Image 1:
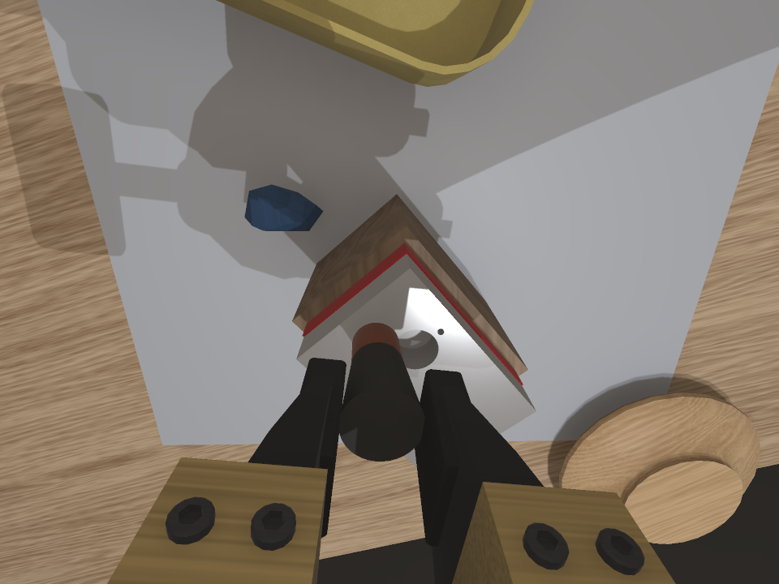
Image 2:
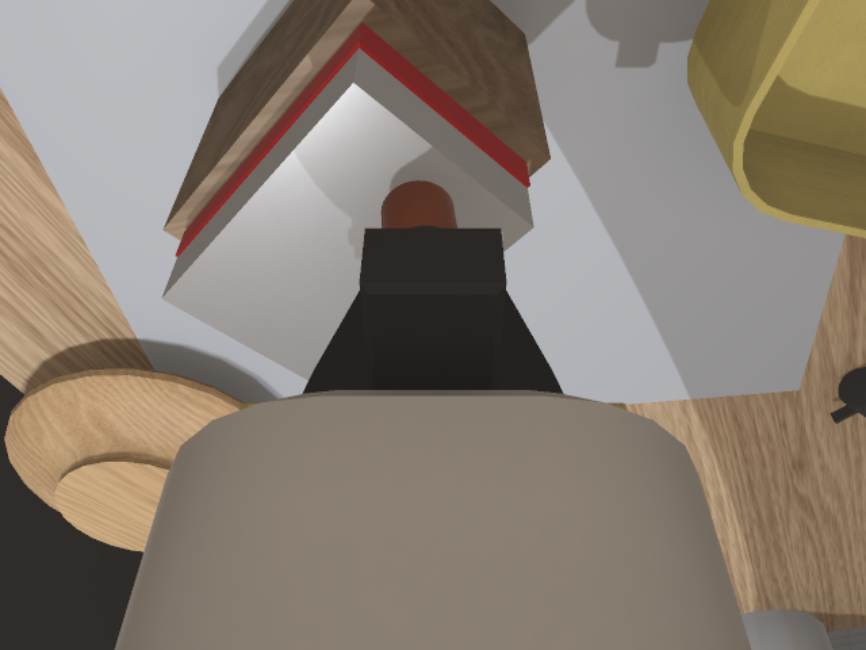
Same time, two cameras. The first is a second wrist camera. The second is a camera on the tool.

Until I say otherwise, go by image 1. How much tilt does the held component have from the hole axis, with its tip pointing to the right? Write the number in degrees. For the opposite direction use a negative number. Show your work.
Tip at [375, 343]
30 mm back along its center line: [379, 397]
If it were straight, that would be at [375, 406]
The difference has a component of 5.5 px to the right
At about 4.18 px/mm, that's 5.5 / 4.18 = 1.3 mm
Its back end leans asin(1.3 / 30) = 2° that way, so its tip points to the left
Answer: -2
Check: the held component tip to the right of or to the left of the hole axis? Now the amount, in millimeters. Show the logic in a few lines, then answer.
Tip at [375, 343], hole at [415, 349]
Gap along the axis ≈ 4.1 mm
Pushed straight in, it lands at [375, 336]
Its miss has a component of 38.8 px to the left
Scale that way ≈ 3.11 px/mm
Offset = 38.8 / 3.11 = 12.5 mm
Answer: left, 12.5 mm
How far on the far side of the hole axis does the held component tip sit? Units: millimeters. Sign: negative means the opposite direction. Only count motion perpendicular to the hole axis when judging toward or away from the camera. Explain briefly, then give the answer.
Image 1: tip at [375, 343], hole at [415, 349]
Image 2: tip at [417, 209], hole at [403, 250]
Let g be the gap along the axis, d the offset away from image 1's camera, and s the offset to the right in image 1
s ≈ -12.4 mm
In image 1 it looks -4.0 mm out along the axis: 0.52 g + 0.85 d + 0.08 s = -4.0
In image 2 it looks 2.5 mm across the axis (right is positive): -0.96 d + 0.27 s = 2.5
Solving: g = 4.2 mm, d = -6.1 mm
Answer: -6.1
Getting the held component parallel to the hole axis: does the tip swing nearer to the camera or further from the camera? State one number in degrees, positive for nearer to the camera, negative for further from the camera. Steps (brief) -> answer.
If it were straight, the held component would be seen about 30° from end-on
It's seen about 25° from end-on
Its back end leans 30 - 25 = 5° nearer to the camera, so its tip points further from the camera
Answer: 5
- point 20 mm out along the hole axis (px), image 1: [422, 387]
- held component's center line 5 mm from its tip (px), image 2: [419, 224]
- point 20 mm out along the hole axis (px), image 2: [400, 313]
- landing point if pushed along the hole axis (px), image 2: [417, 197]
